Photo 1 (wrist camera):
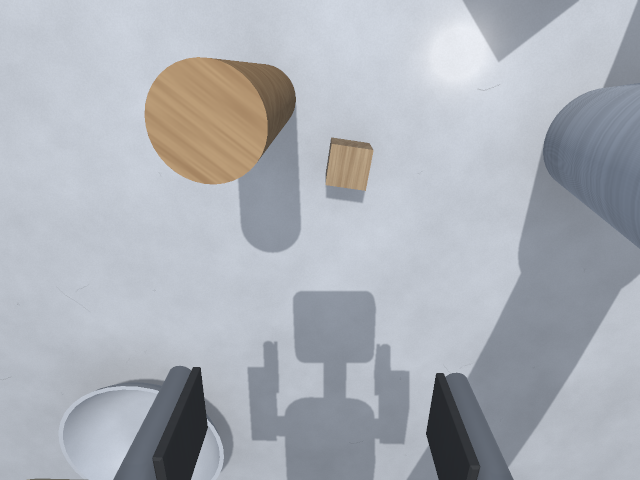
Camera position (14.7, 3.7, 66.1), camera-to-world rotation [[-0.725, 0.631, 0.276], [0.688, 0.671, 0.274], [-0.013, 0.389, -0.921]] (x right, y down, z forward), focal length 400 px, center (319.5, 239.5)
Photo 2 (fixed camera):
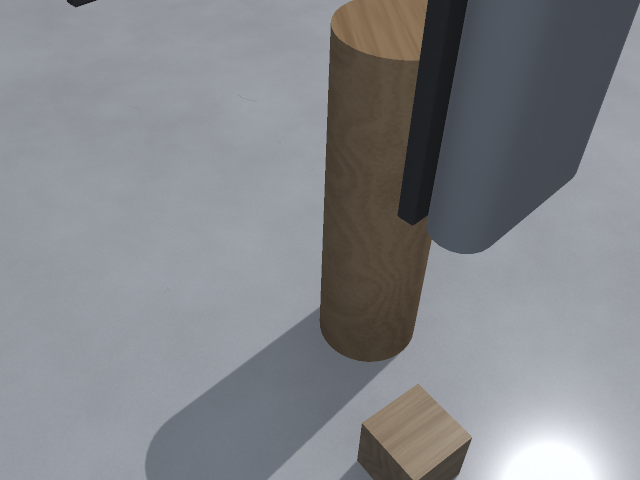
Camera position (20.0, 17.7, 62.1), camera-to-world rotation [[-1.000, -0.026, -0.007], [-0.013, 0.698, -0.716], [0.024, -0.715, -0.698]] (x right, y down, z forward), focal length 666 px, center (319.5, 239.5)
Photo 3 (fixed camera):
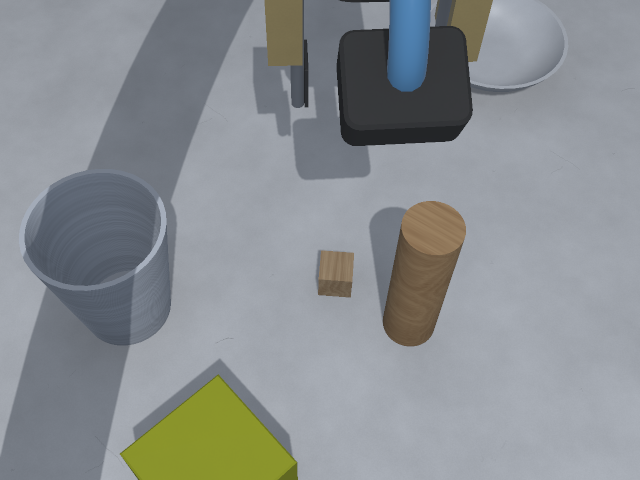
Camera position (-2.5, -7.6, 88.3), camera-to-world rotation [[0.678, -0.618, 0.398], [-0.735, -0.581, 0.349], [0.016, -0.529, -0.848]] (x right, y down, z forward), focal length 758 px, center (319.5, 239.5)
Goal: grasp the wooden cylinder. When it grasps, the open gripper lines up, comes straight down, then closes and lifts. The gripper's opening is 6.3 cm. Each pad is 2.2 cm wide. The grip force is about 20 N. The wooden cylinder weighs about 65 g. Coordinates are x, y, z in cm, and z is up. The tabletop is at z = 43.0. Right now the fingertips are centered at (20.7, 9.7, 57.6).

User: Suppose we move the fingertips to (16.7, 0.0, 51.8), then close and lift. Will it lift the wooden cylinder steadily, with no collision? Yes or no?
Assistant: No

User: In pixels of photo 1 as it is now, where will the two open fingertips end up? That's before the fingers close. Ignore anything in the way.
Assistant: (102, 26) and (299, 30)

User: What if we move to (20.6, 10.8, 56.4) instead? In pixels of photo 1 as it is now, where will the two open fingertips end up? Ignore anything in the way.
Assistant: (242, 386) and (444, 391)

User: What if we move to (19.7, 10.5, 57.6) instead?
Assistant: (248, 396) and (474, 402)

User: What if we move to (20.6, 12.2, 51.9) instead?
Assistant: (287, 328) and (434, 331)

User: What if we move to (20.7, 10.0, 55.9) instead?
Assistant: (227, 363) and (423, 368)

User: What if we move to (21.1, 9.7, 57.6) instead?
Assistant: (194, 407) and (417, 412)

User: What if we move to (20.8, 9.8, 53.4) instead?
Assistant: (235, 318) and (402, 322)

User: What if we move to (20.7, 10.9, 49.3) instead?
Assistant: (271, 281) and (403, 284)
